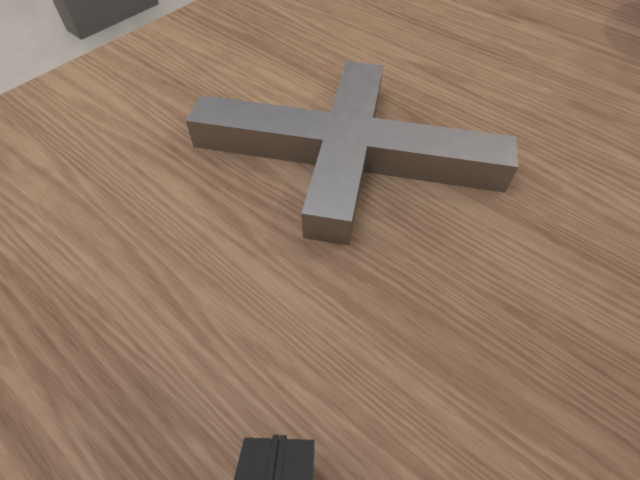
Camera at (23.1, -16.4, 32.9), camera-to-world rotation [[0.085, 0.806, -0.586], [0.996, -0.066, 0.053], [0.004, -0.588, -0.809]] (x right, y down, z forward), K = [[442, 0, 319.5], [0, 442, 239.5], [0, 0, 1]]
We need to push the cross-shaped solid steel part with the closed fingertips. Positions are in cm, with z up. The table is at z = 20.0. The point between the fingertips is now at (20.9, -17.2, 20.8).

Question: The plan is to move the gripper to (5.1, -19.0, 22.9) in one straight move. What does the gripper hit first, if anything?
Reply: Nothing

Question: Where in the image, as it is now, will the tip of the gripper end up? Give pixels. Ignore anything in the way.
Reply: (221, 36)

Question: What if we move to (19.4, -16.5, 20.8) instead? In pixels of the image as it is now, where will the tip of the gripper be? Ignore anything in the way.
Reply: (302, 390)

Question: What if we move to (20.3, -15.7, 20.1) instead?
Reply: (335, 428)
